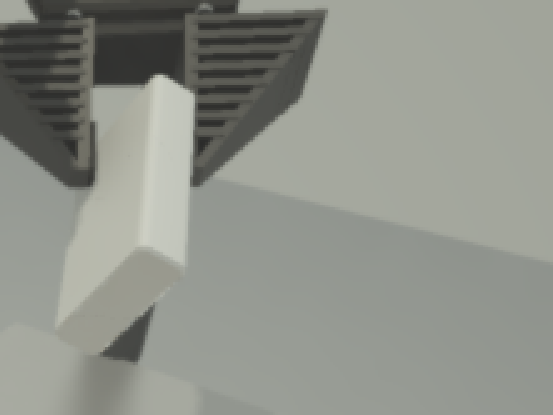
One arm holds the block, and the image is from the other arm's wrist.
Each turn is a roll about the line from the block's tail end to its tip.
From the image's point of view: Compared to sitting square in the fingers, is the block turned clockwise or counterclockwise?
clockwise
